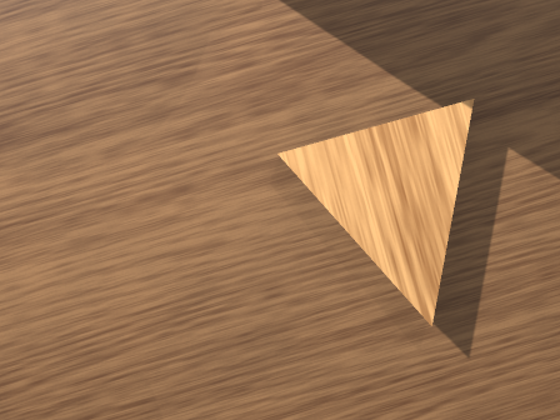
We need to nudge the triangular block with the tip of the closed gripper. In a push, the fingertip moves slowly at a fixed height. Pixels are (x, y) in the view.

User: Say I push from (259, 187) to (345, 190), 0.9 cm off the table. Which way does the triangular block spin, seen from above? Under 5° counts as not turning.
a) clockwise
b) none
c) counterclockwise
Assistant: a
